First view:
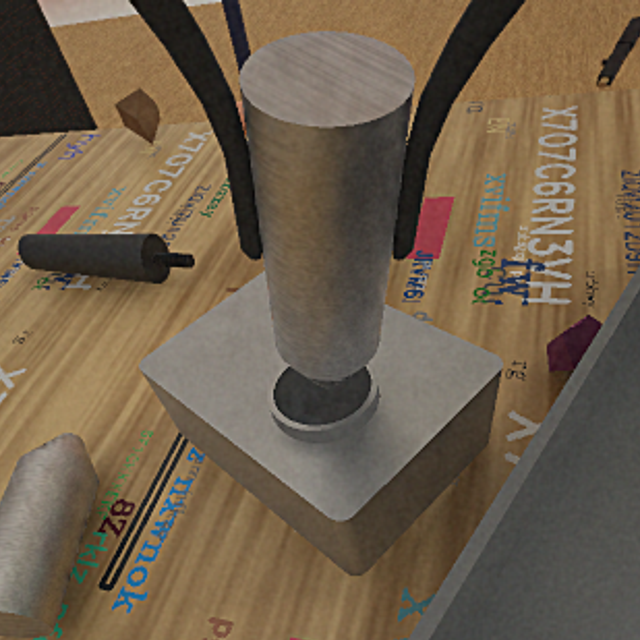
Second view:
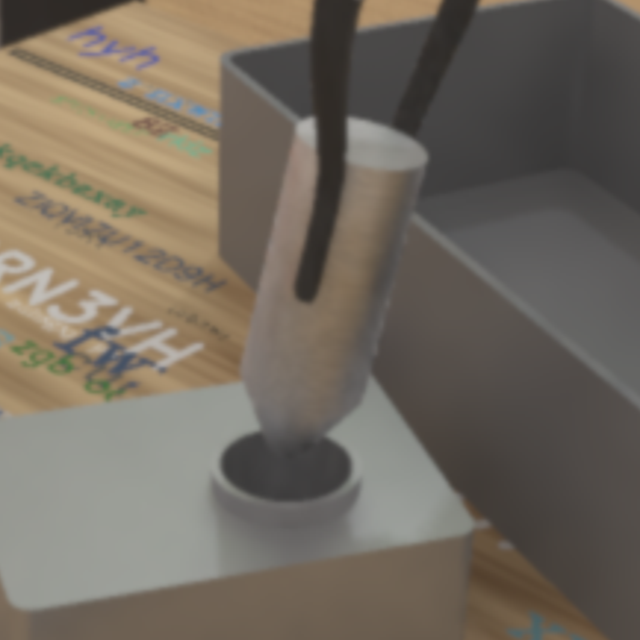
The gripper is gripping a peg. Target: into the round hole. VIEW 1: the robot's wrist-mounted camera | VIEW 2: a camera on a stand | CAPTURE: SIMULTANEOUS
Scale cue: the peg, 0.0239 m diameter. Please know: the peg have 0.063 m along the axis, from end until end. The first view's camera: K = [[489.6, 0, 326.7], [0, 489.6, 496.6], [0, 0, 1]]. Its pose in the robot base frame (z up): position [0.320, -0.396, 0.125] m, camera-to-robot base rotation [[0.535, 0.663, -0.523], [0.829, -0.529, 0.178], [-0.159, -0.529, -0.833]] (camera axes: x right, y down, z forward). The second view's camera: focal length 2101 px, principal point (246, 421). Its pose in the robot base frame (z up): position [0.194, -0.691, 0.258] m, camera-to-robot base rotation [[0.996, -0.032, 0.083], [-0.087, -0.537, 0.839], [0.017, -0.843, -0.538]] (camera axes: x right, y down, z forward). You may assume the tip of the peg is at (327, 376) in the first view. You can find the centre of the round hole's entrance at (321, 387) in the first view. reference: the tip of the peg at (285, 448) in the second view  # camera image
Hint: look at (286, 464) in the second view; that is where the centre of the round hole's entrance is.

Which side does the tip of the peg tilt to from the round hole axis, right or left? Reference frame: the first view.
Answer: Left

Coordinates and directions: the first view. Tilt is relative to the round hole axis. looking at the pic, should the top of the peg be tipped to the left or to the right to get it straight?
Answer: left
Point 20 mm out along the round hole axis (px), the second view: (289, 375)
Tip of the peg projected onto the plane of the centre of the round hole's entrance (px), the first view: (328, 383)
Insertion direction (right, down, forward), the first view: [0.16, 0.53, 0.83]

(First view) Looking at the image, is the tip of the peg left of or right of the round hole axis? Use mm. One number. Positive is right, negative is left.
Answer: 1.9

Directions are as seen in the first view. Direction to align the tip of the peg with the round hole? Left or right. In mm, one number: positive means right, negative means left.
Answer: -1.9

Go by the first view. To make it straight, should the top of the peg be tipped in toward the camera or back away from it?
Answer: It should be tipped 9 degrees back away from the camera.

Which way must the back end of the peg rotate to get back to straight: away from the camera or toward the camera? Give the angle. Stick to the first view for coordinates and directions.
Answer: Away from the camera, 9°
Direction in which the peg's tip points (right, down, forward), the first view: [0.00, 0.42, 0.91]
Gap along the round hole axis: 2.3 mm
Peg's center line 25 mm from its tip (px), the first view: (327, 298)
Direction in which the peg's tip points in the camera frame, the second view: [-0.20, 0.86, 0.46]
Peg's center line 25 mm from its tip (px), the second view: (314, 333)
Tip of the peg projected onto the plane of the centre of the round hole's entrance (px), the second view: (285, 458)
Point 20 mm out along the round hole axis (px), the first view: (306, 322)

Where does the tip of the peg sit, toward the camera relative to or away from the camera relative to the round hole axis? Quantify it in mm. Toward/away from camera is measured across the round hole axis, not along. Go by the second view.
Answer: 2.1 mm away
